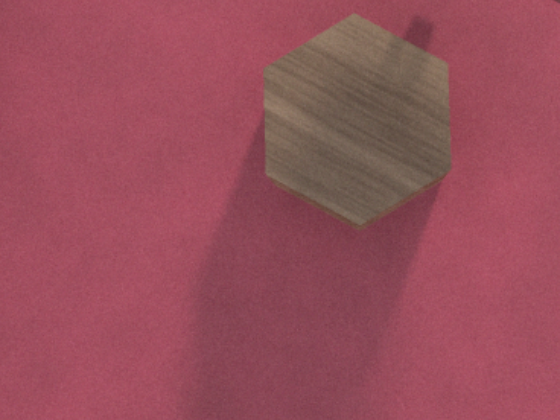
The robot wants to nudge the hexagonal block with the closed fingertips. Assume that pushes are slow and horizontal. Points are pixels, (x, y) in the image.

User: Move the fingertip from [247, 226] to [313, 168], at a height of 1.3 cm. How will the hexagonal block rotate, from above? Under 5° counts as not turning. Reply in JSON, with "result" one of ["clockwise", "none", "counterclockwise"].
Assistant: {"result": "none"}
